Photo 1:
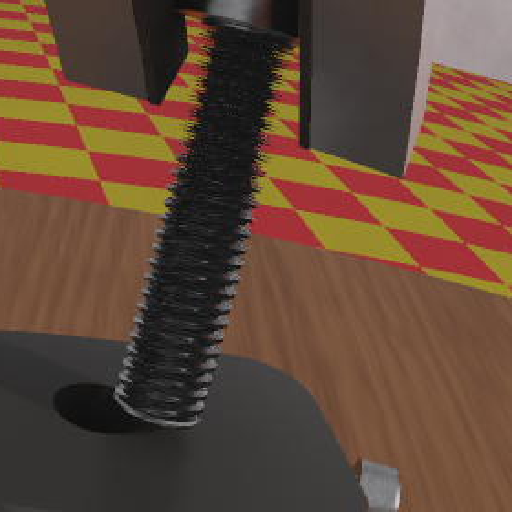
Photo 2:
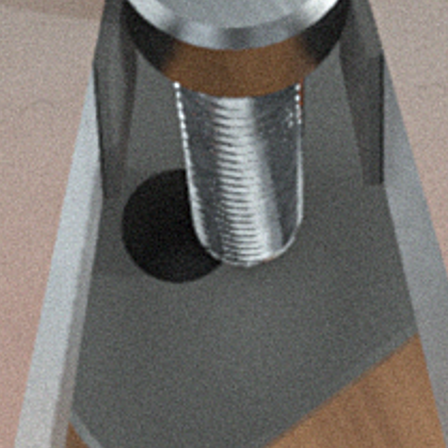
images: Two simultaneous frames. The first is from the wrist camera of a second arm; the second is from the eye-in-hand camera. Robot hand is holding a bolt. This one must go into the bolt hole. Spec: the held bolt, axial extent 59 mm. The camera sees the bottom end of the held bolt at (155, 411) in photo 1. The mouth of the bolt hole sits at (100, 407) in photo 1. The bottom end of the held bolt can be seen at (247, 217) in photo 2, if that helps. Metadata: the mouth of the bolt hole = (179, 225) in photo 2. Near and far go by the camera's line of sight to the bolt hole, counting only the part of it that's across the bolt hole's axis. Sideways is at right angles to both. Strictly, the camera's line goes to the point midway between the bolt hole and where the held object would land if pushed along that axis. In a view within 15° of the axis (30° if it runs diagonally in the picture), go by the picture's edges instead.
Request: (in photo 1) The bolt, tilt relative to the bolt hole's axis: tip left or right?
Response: left
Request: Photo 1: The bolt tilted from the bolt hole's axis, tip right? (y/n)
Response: no
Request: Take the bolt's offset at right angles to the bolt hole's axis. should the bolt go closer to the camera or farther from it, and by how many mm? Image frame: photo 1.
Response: farther from the camera, 2.2 mm
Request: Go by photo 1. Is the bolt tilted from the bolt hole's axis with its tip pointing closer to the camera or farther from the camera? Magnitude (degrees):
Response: closer, 11.6°
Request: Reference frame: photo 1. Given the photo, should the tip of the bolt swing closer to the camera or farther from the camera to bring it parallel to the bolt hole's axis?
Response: farther
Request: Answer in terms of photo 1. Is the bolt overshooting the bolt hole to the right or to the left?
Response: right
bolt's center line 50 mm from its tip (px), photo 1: (250, 26)
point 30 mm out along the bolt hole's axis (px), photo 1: (138, 193)
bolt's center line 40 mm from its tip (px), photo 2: (239, 49)
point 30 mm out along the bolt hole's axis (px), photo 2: (165, 173)
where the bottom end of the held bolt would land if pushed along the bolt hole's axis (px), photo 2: (247, 221)
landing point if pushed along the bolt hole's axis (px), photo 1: (151, 428)
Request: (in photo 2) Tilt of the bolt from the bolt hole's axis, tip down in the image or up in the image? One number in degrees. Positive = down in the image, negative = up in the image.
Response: +11.9
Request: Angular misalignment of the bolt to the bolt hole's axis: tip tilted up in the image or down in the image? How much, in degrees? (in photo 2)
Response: down, 11.9°
